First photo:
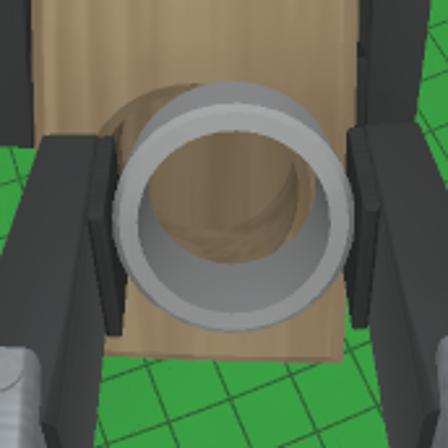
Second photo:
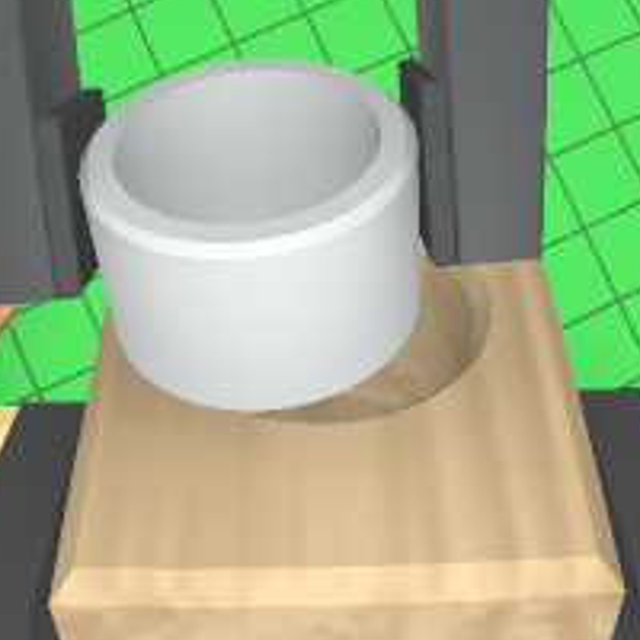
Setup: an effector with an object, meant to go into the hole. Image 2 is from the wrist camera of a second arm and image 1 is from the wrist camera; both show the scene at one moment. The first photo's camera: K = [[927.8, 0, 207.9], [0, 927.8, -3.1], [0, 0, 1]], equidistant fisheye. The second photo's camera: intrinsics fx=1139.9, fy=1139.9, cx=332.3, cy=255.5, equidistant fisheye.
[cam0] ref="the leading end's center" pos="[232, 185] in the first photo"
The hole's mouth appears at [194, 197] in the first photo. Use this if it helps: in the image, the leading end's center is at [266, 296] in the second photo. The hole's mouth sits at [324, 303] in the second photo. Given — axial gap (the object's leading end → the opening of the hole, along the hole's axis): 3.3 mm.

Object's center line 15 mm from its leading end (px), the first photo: [233, 219]
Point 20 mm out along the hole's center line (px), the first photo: [180, 251]
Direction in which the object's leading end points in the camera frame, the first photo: [0.02, -0.06, 1.00]
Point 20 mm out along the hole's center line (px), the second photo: [320, 118]
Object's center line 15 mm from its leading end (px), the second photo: [248, 160]
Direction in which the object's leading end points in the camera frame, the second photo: [0.06, 0.76, 0.64]
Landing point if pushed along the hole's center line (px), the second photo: [268, 324]
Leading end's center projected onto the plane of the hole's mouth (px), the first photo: [233, 178]
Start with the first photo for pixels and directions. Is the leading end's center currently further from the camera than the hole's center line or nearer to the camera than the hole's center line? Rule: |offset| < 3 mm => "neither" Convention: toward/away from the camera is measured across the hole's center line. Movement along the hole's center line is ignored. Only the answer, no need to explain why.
Nearer
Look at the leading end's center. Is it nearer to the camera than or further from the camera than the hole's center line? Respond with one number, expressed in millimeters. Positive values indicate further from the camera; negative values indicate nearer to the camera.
-3.7
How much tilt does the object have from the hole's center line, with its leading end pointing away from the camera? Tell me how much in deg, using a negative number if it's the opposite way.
+3
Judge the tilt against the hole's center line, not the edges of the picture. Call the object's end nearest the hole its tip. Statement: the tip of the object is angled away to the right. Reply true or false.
false
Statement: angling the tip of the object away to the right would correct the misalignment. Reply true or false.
true
